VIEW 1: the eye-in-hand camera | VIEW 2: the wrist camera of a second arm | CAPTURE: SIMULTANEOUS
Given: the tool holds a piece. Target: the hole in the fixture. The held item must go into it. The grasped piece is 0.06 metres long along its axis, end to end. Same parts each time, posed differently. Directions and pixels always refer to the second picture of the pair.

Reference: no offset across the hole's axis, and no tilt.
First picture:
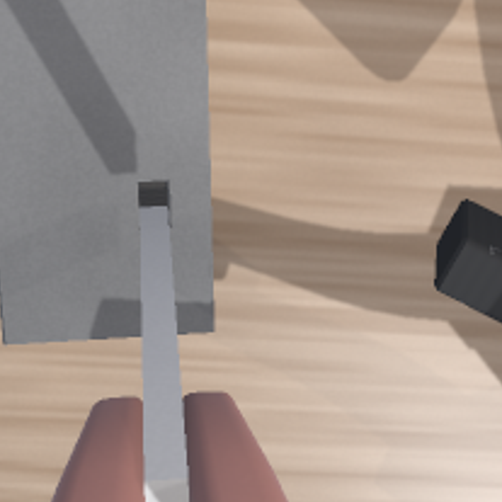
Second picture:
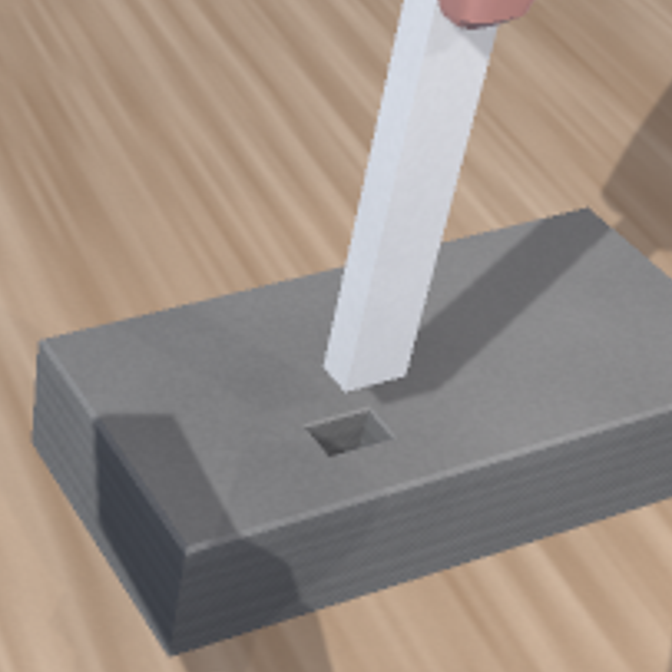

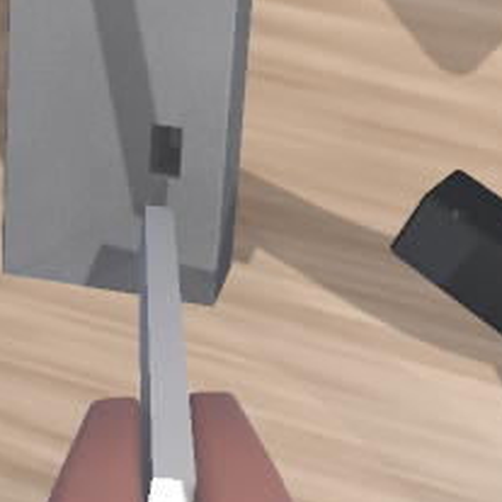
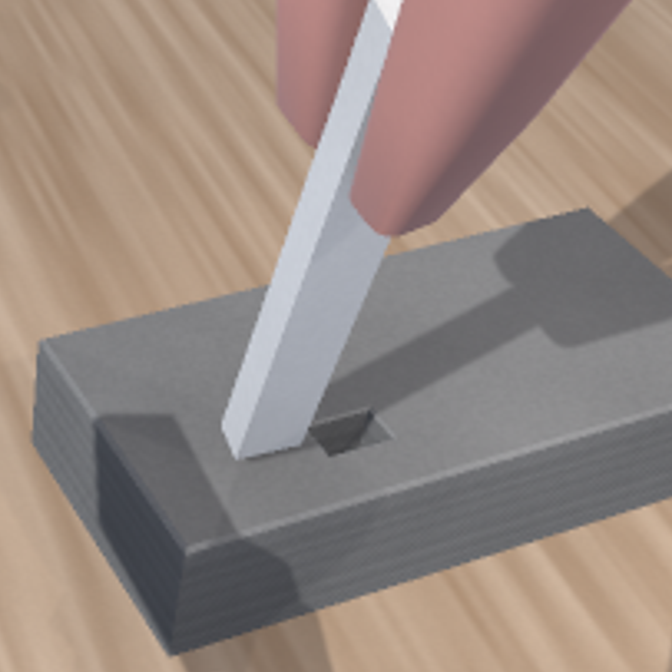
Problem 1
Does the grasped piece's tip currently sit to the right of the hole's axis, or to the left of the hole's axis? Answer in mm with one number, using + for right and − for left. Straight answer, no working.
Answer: -9.0
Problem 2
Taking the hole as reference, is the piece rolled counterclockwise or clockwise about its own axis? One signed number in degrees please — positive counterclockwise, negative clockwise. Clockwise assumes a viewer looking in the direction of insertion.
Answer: -5
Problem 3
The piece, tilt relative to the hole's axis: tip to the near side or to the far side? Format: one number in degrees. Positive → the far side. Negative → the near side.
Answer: 15
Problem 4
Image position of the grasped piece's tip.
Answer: (260, 435)
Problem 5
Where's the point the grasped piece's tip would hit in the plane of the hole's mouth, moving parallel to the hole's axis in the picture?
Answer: (256, 457)
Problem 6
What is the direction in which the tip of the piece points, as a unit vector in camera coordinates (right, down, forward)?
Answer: [-0.08, 0.51, 0.85]
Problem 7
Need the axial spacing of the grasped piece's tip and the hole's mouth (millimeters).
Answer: 3.1 mm

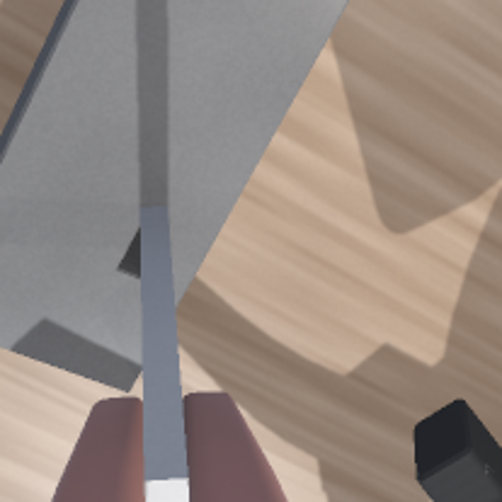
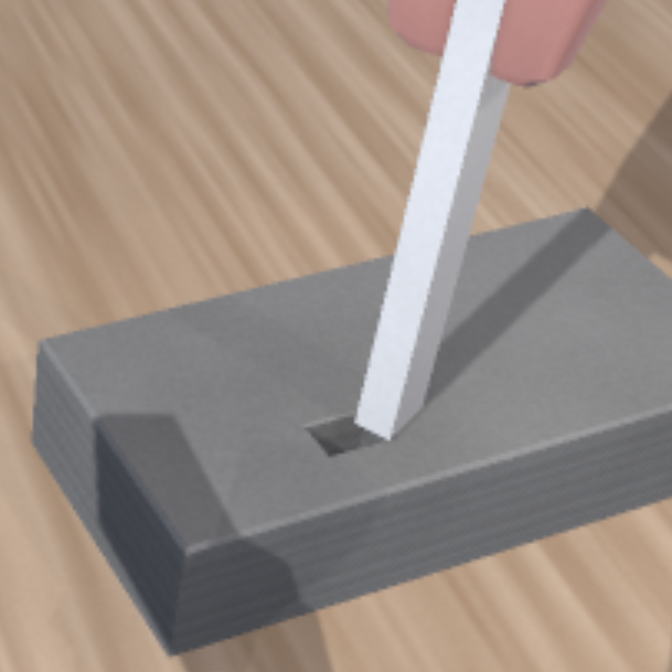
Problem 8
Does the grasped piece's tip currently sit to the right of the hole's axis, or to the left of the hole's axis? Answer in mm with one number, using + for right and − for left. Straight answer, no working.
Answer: 3.6
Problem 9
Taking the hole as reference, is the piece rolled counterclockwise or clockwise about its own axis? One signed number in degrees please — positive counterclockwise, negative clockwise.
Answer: 28
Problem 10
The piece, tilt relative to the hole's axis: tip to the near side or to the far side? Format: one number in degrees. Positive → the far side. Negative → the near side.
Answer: -2
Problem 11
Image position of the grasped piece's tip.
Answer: (388, 415)
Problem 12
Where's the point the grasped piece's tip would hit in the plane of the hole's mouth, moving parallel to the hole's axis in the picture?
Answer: (388, 417)
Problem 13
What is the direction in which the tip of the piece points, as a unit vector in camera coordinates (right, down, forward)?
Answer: [-0.05, 0.76, 0.65]
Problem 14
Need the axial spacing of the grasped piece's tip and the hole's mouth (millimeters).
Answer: 0.3 mm

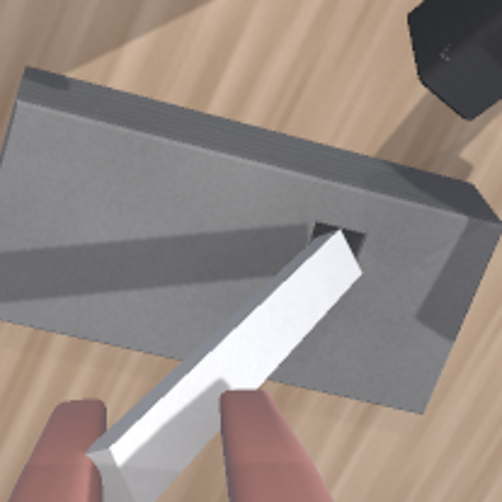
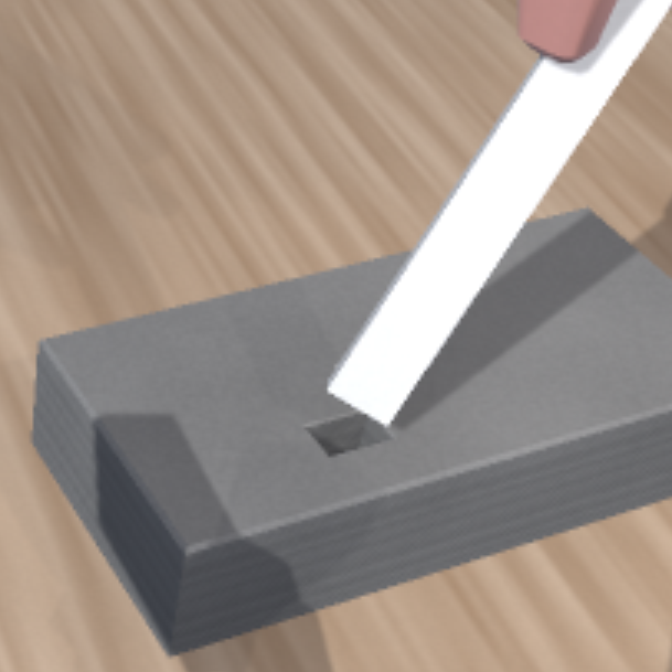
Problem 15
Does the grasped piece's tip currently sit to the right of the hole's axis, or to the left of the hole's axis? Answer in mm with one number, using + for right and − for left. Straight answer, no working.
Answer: 0.0
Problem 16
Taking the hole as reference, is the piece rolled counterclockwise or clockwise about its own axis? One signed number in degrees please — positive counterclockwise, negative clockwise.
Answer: -42
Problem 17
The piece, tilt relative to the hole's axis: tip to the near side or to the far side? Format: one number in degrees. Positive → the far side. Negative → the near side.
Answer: -28
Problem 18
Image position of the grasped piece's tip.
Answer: (356, 403)
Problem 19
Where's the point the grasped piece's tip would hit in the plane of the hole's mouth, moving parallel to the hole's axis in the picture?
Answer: (350, 429)
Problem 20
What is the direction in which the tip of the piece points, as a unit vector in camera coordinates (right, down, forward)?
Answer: [-0.48, 0.82, 0.31]
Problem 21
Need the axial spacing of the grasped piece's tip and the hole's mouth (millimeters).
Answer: 3.7 mm

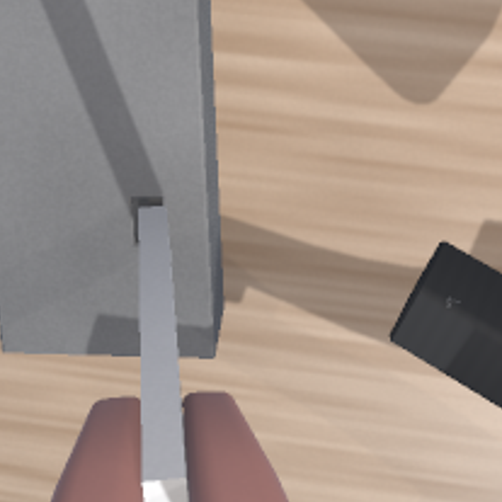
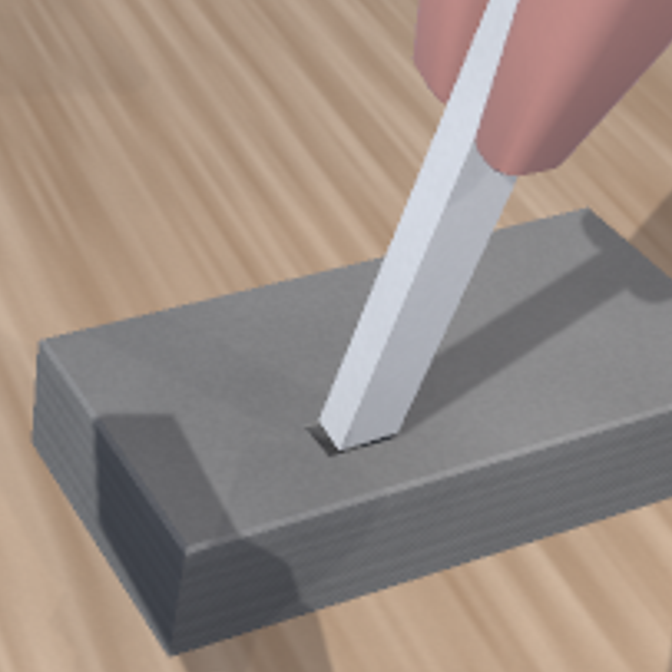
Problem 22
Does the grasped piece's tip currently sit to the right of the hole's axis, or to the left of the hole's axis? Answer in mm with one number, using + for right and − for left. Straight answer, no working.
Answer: 0.7
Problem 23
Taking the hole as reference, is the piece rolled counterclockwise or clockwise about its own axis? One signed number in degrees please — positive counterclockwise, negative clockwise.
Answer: 1
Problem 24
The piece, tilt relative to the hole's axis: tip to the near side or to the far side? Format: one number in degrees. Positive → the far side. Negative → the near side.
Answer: 8
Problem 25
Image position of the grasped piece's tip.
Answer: (358, 426)
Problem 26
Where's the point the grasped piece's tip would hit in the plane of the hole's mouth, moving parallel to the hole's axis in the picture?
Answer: (355, 439)
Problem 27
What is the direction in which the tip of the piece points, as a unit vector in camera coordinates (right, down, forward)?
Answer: [-0.11, 0.60, 0.79]
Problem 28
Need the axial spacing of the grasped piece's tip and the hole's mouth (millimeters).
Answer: 1.9 mm

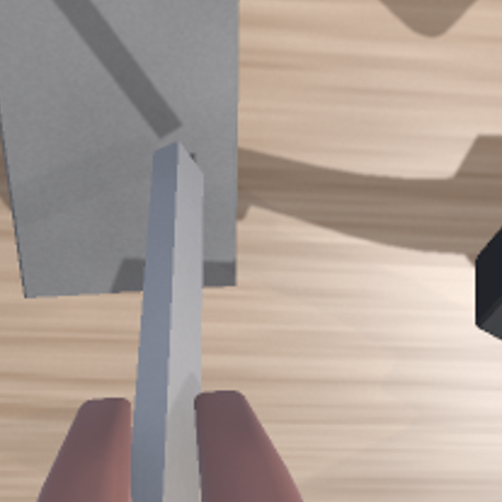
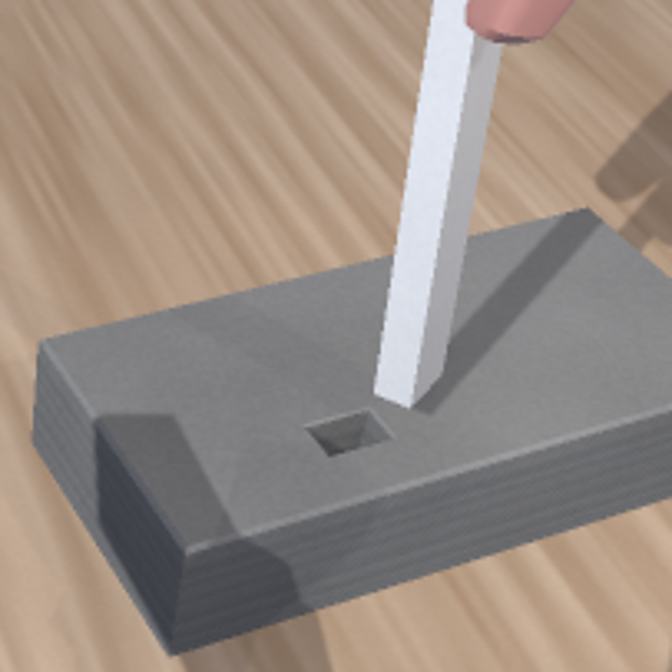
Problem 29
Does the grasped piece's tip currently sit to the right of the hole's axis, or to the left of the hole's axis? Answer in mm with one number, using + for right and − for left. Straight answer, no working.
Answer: 4.7
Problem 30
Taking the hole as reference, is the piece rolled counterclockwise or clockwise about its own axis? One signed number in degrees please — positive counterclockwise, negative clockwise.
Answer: 29
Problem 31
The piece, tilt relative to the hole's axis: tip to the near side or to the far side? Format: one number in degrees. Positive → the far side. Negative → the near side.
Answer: -2
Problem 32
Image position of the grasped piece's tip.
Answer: (408, 384)
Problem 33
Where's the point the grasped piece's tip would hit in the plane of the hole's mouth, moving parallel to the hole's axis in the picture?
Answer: (399, 417)
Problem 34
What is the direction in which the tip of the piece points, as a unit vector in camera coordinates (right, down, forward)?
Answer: [0.02, 0.77, 0.63]
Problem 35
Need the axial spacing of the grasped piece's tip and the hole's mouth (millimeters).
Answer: 4.8 mm
